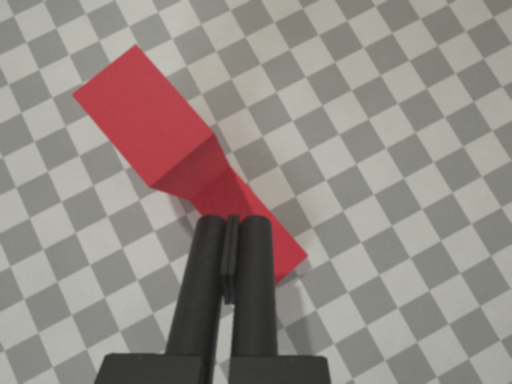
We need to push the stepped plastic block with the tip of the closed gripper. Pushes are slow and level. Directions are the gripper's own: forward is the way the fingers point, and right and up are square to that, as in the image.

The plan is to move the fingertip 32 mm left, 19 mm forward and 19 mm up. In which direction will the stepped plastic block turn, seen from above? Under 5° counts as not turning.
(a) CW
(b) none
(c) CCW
a

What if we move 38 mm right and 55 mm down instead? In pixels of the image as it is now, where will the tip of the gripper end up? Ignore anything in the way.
(308, 300)

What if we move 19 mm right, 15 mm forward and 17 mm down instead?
(274, 232)
